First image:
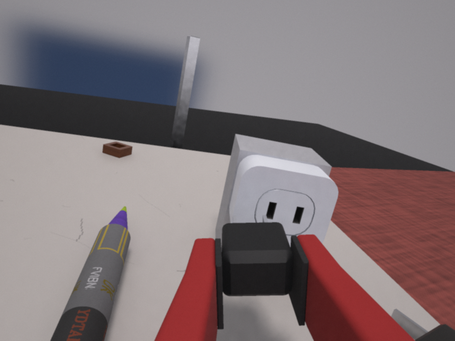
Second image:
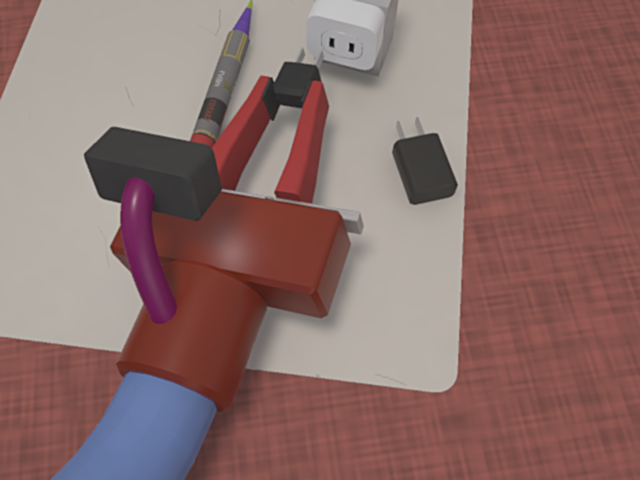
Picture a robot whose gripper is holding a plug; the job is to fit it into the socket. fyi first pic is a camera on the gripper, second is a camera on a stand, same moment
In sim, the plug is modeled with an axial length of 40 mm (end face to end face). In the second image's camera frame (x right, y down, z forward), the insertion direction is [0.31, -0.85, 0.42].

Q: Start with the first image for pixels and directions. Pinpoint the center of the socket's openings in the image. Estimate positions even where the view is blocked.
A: [284, 213]

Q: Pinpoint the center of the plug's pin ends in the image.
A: [249, 221]

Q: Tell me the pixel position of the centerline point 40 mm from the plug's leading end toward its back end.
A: [258, 278]

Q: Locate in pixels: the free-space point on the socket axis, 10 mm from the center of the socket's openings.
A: [289, 223]

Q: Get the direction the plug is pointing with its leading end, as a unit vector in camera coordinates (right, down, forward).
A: [0.00, -0.29, 0.96]

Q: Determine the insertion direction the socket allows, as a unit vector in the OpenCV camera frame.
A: [-0.03, -0.30, 0.95]

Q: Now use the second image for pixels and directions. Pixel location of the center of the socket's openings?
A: [341, 45]

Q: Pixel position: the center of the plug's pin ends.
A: [312, 51]

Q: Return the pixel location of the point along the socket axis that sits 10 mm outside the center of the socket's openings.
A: [336, 57]

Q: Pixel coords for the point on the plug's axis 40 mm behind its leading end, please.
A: [290, 100]

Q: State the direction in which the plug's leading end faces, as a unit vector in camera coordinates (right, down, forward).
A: [0.33, -0.84, 0.42]

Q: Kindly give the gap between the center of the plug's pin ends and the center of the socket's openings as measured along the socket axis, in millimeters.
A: 7.4 mm

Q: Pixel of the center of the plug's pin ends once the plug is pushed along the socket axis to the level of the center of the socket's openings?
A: [316, 42]

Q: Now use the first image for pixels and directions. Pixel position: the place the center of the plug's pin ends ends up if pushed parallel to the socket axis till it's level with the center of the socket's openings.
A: [247, 214]

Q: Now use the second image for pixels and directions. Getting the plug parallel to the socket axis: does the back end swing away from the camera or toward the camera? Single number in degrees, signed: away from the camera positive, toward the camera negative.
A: -0.5

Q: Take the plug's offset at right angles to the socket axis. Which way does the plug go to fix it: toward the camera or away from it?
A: Toward the camera, 7.5 mm.

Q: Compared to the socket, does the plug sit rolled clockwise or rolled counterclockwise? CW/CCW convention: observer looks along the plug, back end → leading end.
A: Counterclockwise

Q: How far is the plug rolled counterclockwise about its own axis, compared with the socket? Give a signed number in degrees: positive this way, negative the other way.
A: 12.3

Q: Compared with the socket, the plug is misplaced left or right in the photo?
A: Left

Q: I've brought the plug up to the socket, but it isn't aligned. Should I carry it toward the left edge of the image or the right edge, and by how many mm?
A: The right edge, 14.9 mm

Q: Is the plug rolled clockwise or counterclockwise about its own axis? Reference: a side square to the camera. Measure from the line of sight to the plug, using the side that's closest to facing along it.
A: Counterclockwise

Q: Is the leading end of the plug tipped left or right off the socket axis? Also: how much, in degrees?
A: Right, 1.6 deg

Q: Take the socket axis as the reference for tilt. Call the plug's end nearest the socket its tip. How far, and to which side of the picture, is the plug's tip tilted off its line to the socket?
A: 1.6° to the right
